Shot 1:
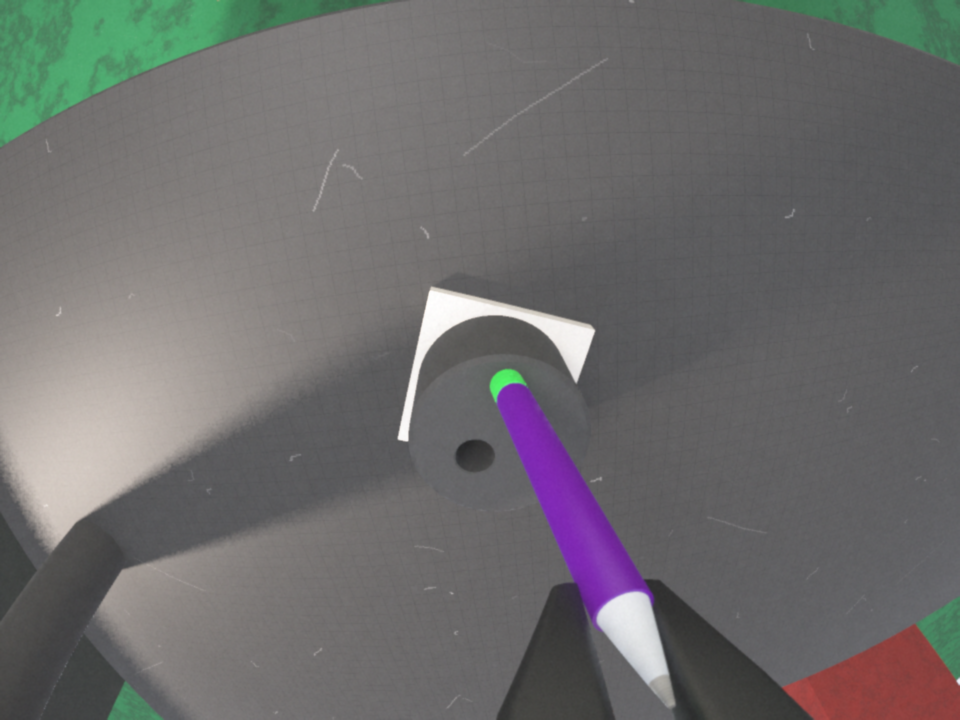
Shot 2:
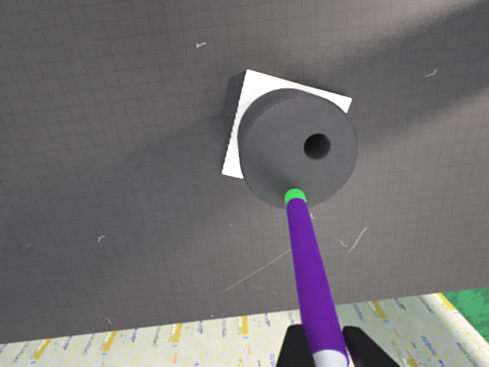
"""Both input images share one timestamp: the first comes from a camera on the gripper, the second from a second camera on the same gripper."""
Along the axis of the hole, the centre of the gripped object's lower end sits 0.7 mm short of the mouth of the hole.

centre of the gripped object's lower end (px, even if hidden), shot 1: (506, 383)
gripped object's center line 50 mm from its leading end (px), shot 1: (550, 468)
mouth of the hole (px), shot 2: (317, 146)
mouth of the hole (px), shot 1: (475, 457)
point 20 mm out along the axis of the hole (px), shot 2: (329, 158)
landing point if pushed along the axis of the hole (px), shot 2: (294, 196)
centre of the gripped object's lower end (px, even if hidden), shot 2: (294, 196)
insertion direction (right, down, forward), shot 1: [-0.05, -0.38, 0.92]
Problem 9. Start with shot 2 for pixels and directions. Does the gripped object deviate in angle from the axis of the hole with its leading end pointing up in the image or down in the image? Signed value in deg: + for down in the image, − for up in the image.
-1.4
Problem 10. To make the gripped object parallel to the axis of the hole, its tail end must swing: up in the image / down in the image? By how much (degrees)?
up, 1.4 deg
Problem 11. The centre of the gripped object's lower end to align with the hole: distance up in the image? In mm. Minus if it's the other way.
+28.2
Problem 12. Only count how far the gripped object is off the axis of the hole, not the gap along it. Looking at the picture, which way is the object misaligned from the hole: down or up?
Down
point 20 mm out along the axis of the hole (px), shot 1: (477, 492)
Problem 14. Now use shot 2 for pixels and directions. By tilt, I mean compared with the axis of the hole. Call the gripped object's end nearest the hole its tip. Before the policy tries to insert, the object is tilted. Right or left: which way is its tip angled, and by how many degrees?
Right, 6.8 degrees
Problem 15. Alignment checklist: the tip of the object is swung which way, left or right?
right
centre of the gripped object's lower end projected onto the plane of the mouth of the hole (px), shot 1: (506, 383)
